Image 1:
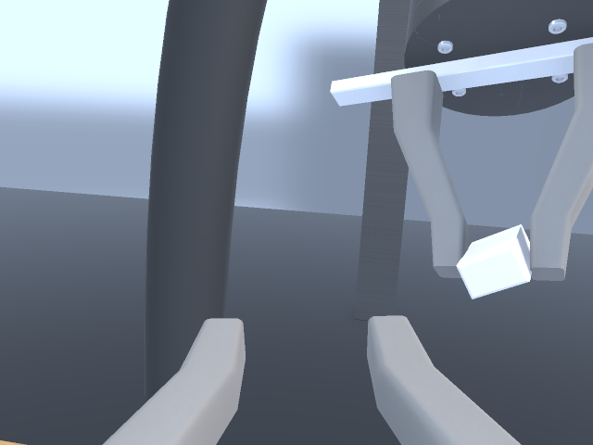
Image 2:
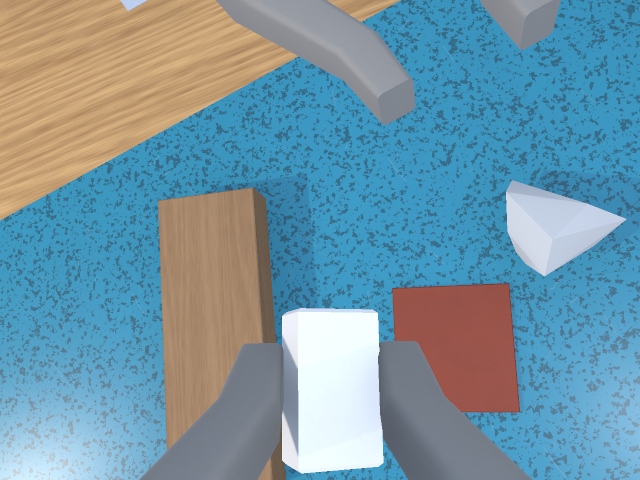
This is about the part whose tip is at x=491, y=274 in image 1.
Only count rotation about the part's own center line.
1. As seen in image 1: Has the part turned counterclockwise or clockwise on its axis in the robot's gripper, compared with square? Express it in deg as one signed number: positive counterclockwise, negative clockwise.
+21
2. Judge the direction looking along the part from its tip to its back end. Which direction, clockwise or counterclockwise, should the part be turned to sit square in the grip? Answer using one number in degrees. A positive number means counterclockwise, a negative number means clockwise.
-21
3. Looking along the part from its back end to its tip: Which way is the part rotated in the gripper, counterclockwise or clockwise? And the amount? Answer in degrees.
clockwise, 21°
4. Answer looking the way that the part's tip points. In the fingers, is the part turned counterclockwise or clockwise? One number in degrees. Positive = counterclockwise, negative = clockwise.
-21
